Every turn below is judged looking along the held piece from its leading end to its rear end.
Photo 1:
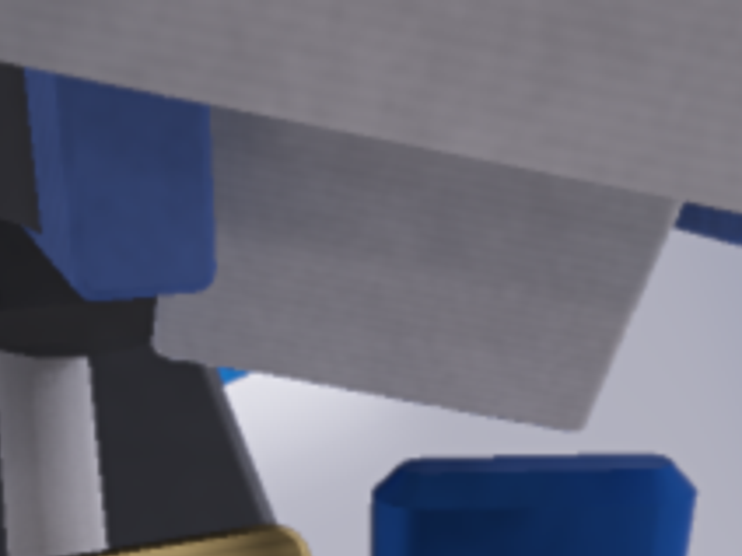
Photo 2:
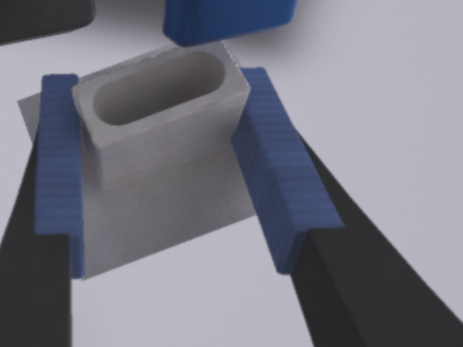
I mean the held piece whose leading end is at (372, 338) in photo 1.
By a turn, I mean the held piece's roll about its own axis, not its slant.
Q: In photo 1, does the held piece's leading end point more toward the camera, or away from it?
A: away
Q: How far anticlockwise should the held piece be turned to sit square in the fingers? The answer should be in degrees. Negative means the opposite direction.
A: -18
